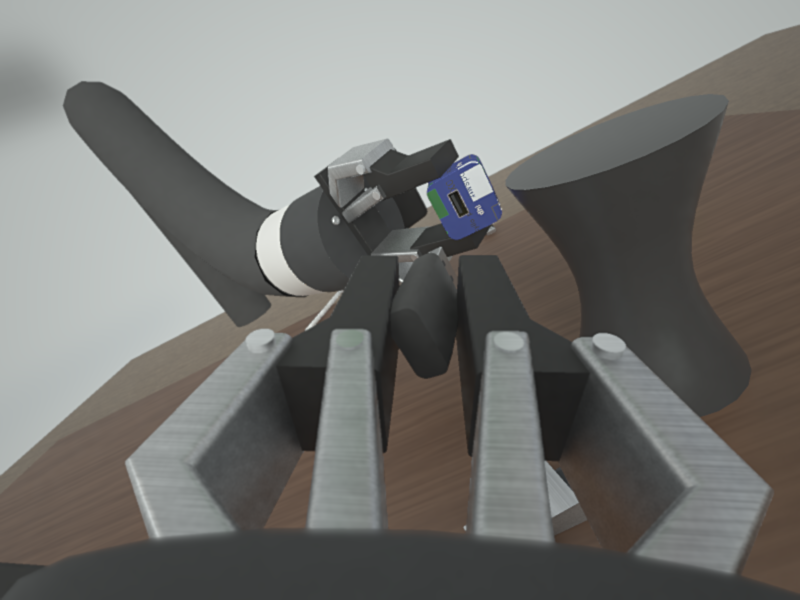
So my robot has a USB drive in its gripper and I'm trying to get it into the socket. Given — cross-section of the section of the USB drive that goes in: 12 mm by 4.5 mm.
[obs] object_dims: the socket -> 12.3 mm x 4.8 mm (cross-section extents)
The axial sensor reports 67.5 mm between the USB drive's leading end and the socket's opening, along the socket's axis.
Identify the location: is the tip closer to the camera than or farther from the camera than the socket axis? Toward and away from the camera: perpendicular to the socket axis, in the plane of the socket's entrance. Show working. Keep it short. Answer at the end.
Tip at [443, 266], socket at [458, 203]
Gap along the axis ≈ 67.5 mm
Pushed straight in, it lands at [446, 196]
Its miss has a component of 7.9 px closer to the camera
Scale that way ≈ 2.12 px/mm
Offset = 7.9 / 2.12 = 3.7 mm
Answer: closer

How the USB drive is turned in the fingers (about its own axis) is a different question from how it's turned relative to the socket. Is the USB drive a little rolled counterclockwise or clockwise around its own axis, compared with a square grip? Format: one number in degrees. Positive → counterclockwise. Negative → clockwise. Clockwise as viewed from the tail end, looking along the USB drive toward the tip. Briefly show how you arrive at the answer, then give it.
Across its tip, its midline runs from [437, 268] to [450, 263]
Square in the fingers, that would run from [436, 265] to [451, 266]
So it's rolled about 28° counterclockwise
Answer: 28

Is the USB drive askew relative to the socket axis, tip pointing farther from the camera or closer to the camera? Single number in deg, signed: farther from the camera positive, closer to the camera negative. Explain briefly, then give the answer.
Tip at [443, 266]
30 mm back along its center line: [426, 315]
If it were straight, that would be at [441, 326]
The difference has a component of 9.7 px closer to the camera
At about 3.37 px/mm, that's 9.7 / 3.37 = 2.9 mm
Its tail end leans asin(2.9 / 30) = 6° that way, so its tip points farther from the camera
Answer: 6
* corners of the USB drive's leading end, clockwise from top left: [428, 252], [441, 246], [458, 279], [445, 284]
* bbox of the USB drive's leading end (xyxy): [428, 246, 458, 284]
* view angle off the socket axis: 19 deg
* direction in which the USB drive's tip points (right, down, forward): [0.24, -0.47, 0.85]
